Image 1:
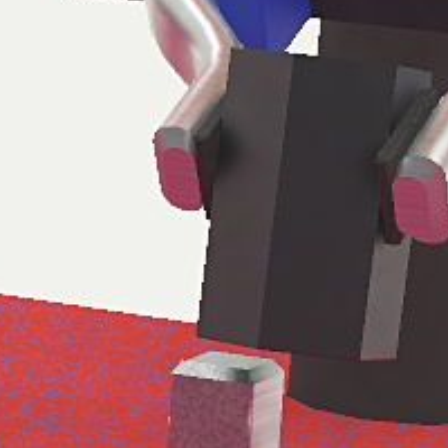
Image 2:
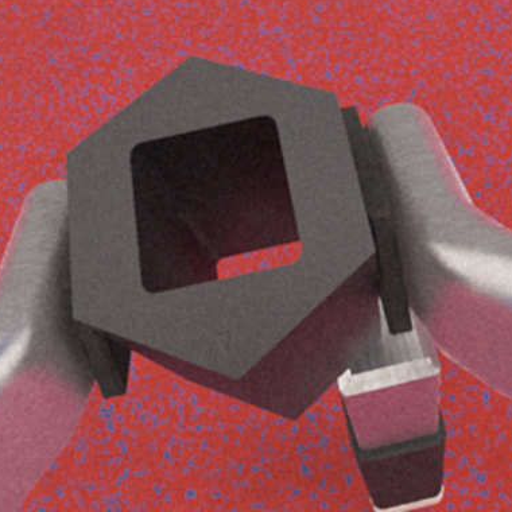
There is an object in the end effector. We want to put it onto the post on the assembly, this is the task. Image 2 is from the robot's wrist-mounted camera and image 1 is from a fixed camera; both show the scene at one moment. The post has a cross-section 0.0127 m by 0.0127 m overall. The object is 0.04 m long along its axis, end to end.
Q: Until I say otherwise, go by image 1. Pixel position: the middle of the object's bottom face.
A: (295, 348)
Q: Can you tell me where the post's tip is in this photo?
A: (229, 360)
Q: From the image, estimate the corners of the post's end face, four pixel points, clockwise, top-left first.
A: (180, 360), (209, 349), (277, 359), (249, 370)
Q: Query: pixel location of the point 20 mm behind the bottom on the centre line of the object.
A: (313, 204)
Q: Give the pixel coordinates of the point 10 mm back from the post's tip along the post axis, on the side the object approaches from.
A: (234, 290)
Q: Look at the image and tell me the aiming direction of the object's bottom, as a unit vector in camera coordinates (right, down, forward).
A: [-0.12, 0.99, 0.10]
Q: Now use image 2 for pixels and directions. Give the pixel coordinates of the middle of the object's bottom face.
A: (273, 299)
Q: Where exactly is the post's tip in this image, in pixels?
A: (377, 329)
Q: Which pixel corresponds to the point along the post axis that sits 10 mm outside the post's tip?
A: (373, 302)
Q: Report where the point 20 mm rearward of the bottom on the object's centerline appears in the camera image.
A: (249, 260)
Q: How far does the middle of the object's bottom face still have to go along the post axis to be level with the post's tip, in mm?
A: 4.0 mm
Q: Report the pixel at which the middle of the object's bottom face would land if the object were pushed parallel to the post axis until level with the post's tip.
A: (278, 310)
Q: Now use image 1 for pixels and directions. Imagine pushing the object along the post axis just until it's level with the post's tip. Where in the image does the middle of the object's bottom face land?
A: (293, 377)
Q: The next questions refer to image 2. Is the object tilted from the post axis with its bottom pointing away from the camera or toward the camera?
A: away
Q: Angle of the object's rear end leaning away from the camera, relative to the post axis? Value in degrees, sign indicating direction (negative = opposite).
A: -8
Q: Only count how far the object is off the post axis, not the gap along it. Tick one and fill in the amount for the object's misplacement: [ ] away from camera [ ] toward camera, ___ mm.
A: Away from camera, 6.3 mm
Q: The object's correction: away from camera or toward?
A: Toward the camera.
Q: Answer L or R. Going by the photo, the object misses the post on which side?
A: L
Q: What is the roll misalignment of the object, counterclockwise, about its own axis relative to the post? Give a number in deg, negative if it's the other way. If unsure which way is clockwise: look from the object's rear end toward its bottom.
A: -1
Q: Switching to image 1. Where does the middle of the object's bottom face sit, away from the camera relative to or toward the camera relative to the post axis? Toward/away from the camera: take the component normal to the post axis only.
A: toward
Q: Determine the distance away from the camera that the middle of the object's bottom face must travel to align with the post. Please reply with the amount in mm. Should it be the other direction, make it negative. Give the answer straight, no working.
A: 9.2
